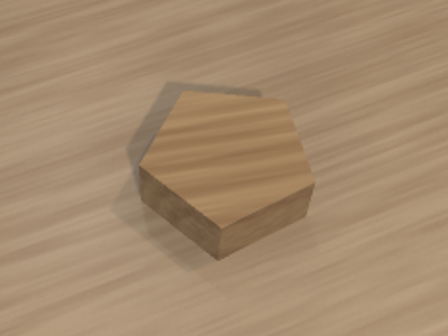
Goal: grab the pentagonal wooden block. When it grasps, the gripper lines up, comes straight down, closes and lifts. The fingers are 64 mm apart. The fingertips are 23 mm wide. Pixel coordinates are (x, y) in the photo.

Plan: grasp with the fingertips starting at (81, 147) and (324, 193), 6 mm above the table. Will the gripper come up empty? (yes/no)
no
